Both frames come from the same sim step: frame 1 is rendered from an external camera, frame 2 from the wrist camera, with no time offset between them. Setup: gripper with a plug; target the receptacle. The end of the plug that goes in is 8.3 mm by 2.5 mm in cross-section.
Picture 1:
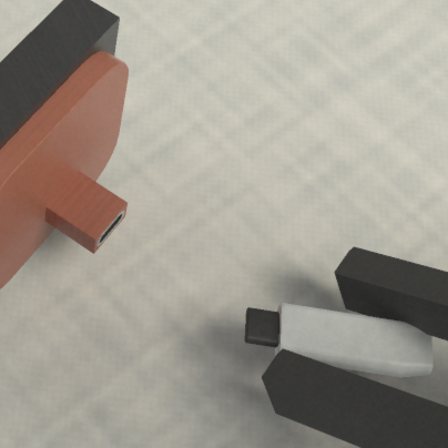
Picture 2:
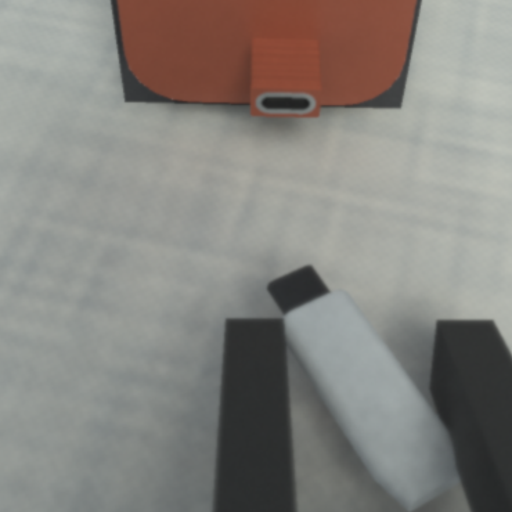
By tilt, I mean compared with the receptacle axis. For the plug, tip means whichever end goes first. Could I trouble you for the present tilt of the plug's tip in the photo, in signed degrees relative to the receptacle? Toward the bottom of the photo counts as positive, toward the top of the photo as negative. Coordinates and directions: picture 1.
+24.7°

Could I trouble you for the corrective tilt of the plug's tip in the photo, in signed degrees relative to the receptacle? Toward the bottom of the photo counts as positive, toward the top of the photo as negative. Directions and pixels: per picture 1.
-24.7°

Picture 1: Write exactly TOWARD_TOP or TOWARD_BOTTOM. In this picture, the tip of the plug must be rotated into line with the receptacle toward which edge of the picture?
TOWARD_TOP

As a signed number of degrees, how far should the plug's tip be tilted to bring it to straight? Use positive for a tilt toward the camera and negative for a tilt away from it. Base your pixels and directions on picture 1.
-16.0°

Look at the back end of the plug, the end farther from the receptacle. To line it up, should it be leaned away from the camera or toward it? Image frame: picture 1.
Toward it

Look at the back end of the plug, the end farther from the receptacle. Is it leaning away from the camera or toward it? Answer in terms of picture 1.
Away

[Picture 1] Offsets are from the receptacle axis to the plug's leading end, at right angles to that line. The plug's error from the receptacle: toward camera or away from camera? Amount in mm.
Away from camera, 2.5 mm.

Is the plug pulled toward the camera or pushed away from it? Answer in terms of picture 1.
pushed

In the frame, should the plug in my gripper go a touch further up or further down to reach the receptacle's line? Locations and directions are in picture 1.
up

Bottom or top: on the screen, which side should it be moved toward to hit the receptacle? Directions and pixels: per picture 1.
top
